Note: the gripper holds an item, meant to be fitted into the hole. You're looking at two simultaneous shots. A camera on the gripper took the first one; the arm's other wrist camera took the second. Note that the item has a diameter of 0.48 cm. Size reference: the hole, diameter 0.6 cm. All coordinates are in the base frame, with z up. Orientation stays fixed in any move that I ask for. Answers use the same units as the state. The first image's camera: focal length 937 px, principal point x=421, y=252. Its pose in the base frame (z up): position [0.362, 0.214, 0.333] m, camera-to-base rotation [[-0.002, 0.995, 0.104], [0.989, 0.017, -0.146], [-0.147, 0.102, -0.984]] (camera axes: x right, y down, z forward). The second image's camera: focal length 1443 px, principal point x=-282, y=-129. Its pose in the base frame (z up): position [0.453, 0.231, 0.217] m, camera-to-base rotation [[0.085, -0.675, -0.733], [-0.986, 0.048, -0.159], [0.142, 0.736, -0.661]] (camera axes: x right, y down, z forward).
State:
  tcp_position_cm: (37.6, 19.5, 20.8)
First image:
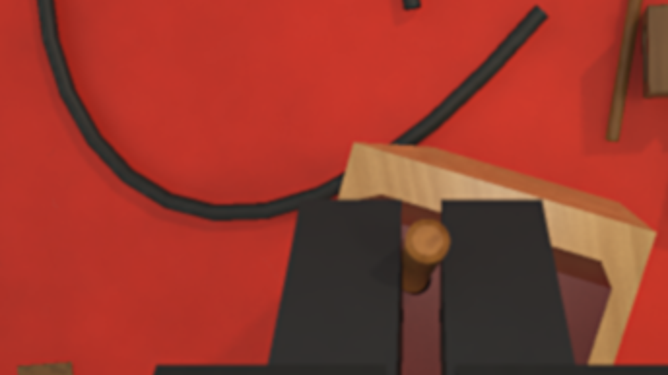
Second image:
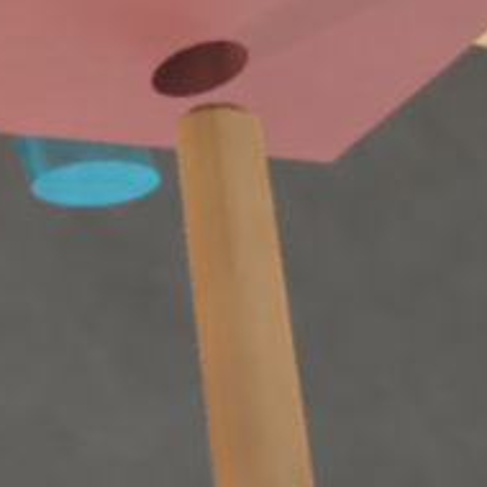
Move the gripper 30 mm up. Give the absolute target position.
(37.6, 19.5, 23.8)
